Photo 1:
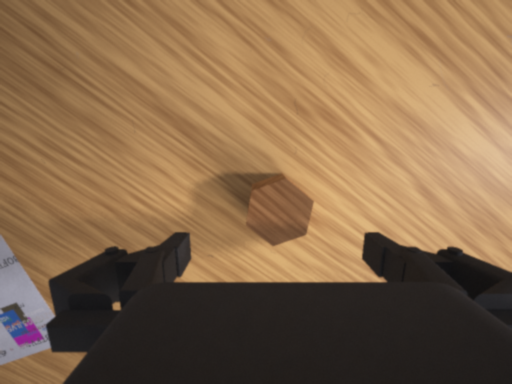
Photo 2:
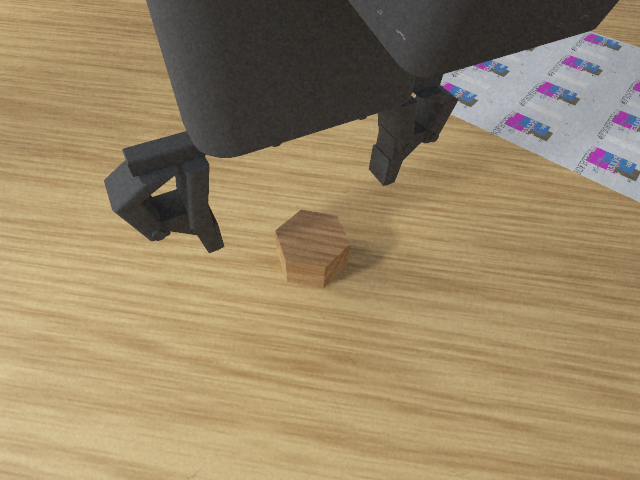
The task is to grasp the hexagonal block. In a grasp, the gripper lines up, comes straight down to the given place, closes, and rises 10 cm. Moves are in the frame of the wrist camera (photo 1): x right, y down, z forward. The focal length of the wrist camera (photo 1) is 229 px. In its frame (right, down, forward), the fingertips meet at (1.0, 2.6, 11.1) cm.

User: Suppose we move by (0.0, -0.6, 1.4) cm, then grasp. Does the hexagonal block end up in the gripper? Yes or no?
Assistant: Yes

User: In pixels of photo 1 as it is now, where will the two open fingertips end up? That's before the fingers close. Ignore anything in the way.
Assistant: (197, 228) and (350, 229)

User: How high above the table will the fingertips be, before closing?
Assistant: 1.2 cm
